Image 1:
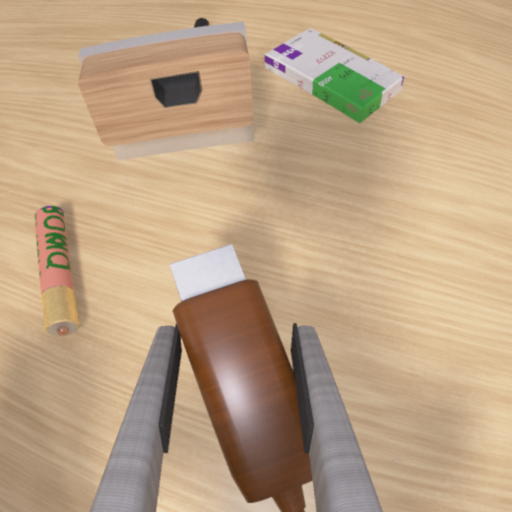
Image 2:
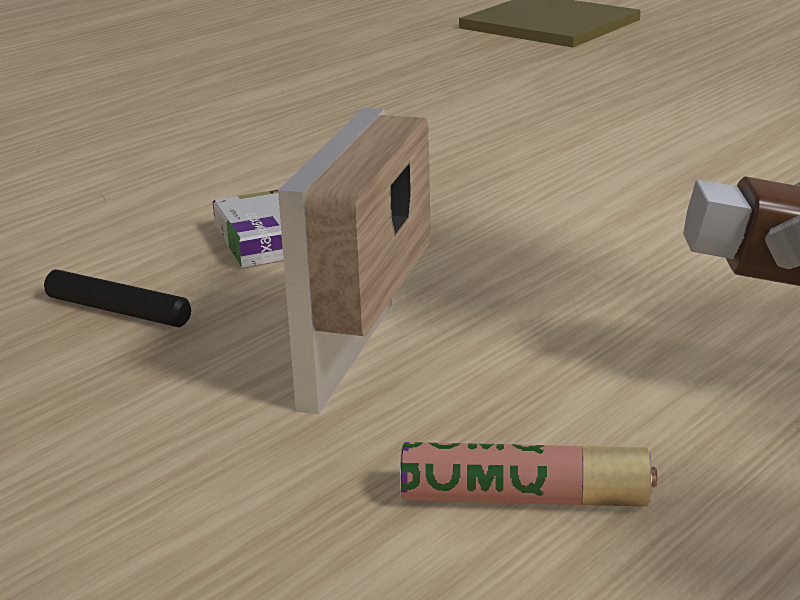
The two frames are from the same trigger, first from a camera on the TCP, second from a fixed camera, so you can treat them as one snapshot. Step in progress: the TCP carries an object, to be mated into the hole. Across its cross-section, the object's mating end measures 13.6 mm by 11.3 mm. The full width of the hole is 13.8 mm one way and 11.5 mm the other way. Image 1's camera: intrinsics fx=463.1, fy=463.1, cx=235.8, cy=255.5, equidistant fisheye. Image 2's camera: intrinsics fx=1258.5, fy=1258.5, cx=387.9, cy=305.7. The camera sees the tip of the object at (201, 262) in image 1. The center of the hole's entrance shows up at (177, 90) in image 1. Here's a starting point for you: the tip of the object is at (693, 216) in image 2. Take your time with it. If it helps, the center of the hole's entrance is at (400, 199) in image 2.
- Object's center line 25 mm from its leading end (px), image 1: (241, 371)
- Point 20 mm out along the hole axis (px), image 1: (178, 137)
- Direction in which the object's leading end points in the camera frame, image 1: [-0.34, -0.89, 0.31]
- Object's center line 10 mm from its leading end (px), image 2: (743, 225)
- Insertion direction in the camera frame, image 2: [-0.95, -0.10, 0.28]
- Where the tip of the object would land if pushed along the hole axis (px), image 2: (405, 193)
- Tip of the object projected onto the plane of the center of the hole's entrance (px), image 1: (189, 88)
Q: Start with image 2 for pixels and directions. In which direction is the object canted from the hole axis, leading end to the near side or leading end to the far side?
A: Near side
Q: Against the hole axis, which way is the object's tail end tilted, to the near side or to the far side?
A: Far side
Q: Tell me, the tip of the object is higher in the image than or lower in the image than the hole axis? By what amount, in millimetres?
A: 1.4 mm higher
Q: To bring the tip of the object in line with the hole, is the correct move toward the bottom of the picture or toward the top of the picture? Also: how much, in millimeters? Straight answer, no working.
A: 1.4 mm down
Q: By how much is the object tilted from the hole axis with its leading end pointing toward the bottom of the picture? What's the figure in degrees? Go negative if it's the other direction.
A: -6
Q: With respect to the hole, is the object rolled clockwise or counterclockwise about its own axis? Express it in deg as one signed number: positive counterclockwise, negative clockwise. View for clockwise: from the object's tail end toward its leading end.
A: -5
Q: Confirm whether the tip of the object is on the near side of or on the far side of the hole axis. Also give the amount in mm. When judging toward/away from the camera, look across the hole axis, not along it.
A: 3.4 mm to the far side
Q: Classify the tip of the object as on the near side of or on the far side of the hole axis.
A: Far side
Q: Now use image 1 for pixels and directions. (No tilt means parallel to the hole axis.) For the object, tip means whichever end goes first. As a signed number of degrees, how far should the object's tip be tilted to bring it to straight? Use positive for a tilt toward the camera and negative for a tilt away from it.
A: -10°
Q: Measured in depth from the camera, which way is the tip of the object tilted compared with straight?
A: Toward the camera
